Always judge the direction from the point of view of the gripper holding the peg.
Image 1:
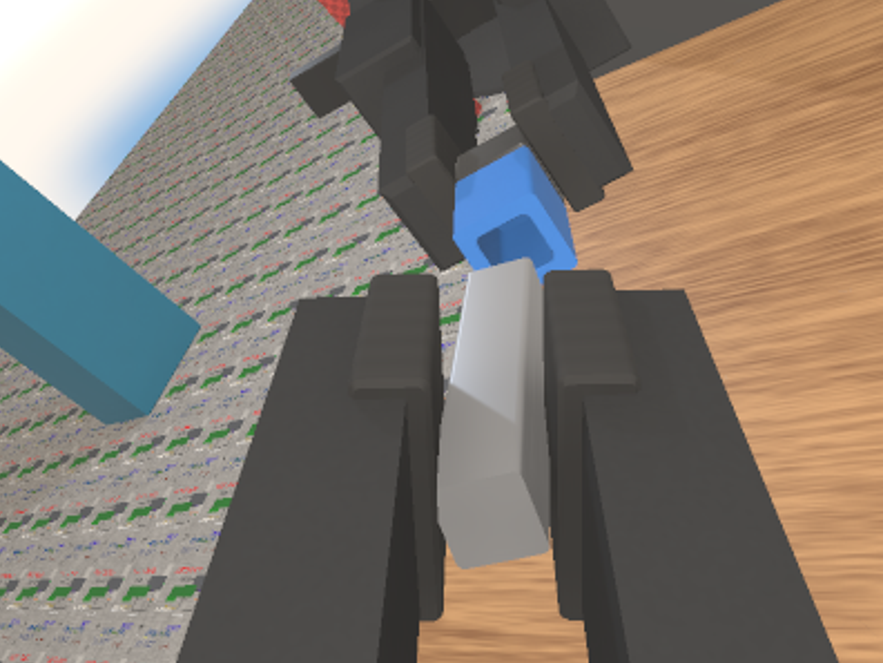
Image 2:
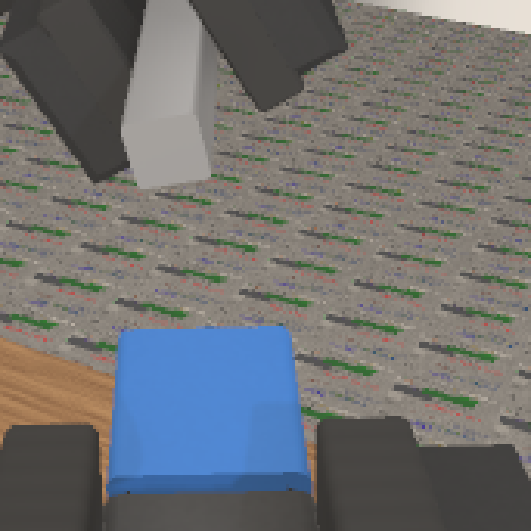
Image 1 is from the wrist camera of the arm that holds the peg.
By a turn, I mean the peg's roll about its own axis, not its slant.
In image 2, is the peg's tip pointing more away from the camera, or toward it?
Toward
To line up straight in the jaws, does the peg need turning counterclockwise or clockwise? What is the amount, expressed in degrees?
Clockwise, 18°
